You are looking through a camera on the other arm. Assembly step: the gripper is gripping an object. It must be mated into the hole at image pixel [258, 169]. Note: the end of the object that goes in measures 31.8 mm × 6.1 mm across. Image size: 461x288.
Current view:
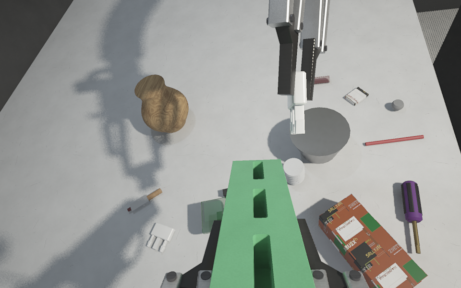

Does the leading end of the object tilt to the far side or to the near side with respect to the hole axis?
near side
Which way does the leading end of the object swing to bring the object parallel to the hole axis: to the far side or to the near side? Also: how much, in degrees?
16° to the far side
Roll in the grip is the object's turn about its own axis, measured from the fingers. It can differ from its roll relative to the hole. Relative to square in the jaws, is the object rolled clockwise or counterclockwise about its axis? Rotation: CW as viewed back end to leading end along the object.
counterclockwise
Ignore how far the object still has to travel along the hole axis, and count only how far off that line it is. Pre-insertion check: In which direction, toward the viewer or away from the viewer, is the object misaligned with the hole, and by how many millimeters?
Away from the viewer, 9.8 mm
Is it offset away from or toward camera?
Away
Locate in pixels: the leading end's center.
(297, 133)
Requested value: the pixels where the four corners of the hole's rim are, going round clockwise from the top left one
(252, 161), (262, 161), (264, 179), (252, 179)
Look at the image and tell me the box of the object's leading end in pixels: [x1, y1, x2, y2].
[290, 133, 304, 134]
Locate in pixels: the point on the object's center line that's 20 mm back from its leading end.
(296, 105)
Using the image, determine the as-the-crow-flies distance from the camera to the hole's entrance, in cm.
20.8 cm
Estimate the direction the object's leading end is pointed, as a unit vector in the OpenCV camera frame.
[0.03, 1.00, 0.01]
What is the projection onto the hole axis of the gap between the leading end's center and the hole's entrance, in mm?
23.1
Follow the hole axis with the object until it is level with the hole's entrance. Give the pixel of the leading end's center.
(297, 164)
